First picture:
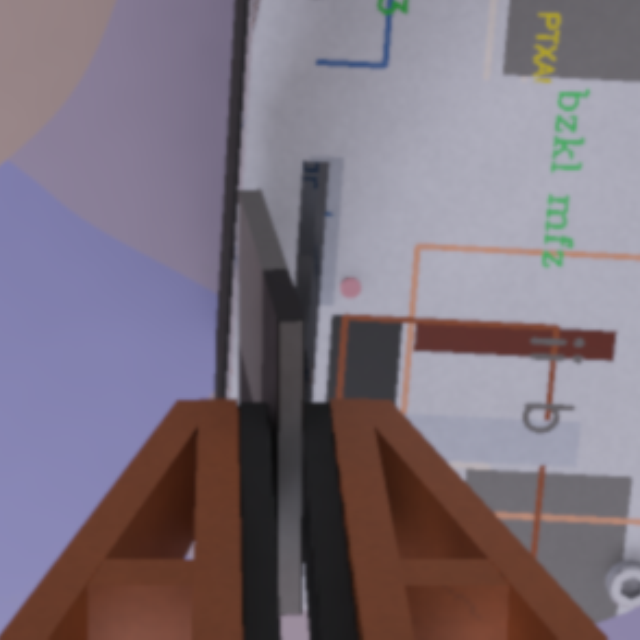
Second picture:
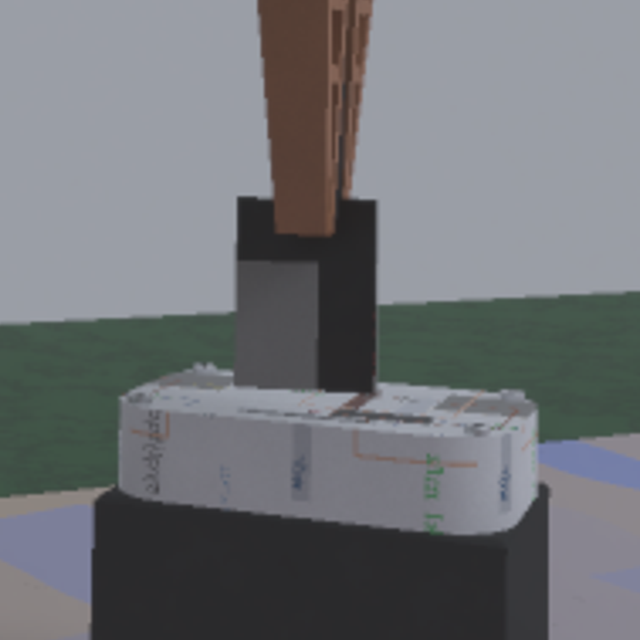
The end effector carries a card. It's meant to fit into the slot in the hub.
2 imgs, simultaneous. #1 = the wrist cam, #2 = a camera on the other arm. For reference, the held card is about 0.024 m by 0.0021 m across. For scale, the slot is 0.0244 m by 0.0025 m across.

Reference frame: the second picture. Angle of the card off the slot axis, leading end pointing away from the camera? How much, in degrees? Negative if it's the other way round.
-4.9
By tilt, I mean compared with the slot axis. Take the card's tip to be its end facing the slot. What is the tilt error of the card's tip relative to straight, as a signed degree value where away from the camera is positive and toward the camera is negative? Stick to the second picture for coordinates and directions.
-4.9°
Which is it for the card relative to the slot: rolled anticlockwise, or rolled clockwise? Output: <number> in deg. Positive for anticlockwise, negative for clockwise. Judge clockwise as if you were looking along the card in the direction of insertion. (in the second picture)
+3.1
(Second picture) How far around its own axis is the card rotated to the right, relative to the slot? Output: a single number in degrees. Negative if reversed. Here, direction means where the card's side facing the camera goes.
+3.1
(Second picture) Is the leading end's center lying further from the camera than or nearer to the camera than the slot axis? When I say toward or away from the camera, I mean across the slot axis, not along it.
Nearer
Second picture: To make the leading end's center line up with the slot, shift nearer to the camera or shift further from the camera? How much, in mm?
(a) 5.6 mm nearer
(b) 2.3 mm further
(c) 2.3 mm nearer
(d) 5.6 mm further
d
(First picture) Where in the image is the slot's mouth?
[307, 284]
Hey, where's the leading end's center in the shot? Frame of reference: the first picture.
[249, 314]
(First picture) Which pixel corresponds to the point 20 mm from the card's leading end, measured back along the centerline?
[272, 404]
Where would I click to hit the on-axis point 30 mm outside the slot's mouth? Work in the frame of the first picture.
[324, 427]
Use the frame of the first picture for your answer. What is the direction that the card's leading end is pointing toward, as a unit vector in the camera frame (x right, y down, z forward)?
[-0.08, -0.21, 0.98]
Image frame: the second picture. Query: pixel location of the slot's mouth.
[307, 416]
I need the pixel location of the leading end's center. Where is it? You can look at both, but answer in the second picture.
[305, 390]
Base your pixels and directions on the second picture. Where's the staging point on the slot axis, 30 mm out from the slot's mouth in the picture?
[310, 239]
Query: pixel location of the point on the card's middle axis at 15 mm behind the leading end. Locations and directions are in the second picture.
[305, 299]
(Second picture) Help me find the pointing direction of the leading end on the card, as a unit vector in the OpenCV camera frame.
[-0.02, 0.99, -0.14]
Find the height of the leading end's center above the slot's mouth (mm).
5.3
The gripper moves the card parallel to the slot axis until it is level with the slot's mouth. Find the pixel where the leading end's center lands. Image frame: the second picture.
[304, 422]
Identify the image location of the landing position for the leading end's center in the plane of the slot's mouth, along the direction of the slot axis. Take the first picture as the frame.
[248, 292]
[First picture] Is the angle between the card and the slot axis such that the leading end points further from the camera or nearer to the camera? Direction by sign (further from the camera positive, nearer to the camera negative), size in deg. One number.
+1.1
